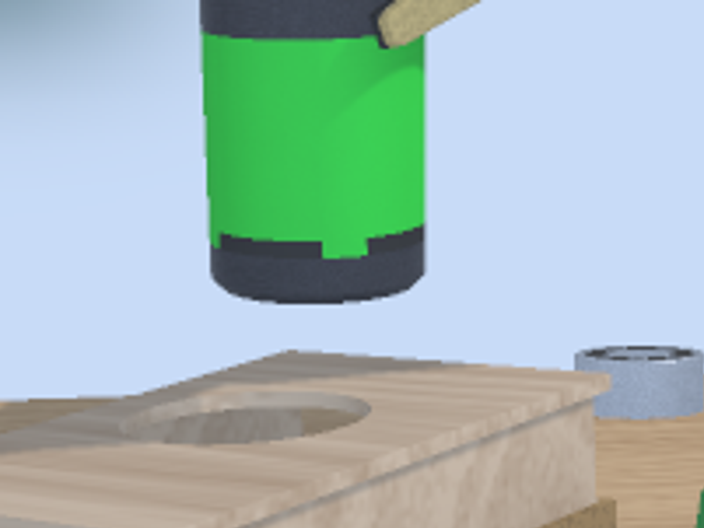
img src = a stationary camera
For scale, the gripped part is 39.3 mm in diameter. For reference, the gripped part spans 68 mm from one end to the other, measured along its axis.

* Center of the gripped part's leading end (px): (319, 283)
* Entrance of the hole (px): (244, 416)
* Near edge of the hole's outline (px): (244, 443)
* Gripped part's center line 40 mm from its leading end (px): (313, 56)
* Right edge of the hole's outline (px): (371, 408)
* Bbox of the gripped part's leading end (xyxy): [222, 263, 415, 304]
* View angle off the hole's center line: 79 degrees
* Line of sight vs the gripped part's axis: 78 degrees
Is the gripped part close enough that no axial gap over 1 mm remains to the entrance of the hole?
No
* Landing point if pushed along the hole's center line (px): (327, 410)
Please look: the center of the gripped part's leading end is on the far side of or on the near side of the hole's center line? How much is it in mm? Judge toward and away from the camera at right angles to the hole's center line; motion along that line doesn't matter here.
Can't tell exactly from this view: somewhere between 5 mm to the near side and 9 mm to the far side. I'd look again from closer, or from another side.
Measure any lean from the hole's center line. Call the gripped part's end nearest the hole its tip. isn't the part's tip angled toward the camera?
no
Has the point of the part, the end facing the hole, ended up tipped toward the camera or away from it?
Away from it
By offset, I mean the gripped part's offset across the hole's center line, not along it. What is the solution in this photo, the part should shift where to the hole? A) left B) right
A
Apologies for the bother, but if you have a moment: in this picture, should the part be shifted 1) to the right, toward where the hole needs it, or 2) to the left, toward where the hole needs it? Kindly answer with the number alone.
2
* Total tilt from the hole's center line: 4 degrees
